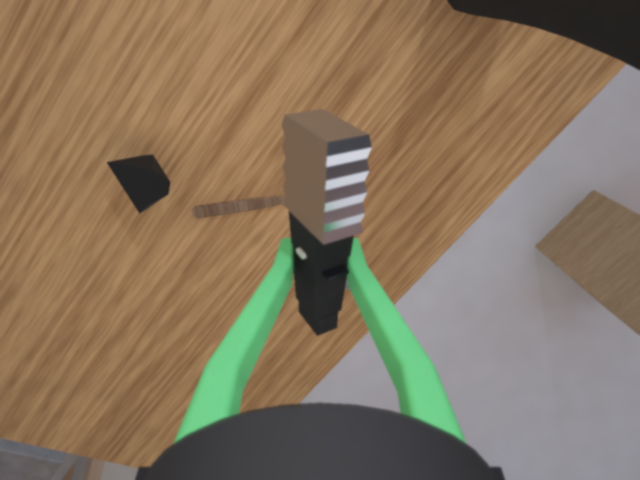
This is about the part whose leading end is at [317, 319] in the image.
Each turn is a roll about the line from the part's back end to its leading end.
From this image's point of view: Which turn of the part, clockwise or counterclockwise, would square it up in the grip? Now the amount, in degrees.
30.3 degrees clockwise
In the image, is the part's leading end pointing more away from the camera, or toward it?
away
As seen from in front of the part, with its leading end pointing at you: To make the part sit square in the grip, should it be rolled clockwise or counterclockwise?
counterclockwise
